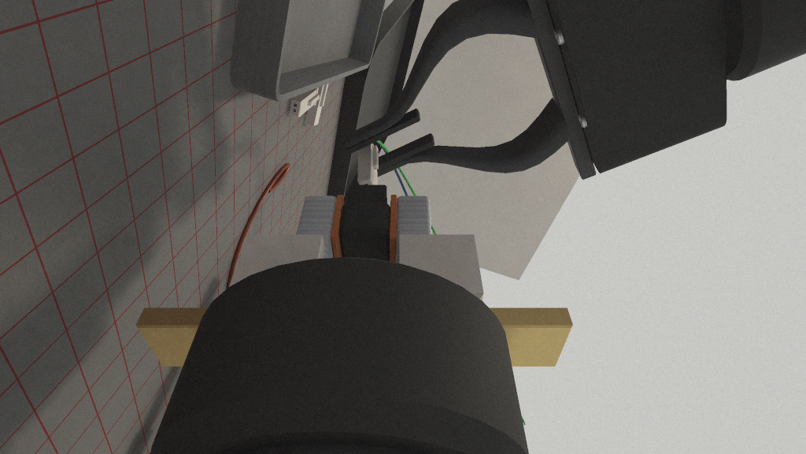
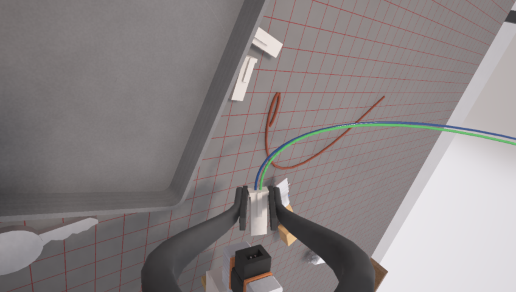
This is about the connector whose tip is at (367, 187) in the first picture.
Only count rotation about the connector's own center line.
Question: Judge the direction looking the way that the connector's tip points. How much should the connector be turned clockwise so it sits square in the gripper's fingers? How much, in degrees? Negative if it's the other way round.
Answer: 11.9

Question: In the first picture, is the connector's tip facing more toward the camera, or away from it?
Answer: toward
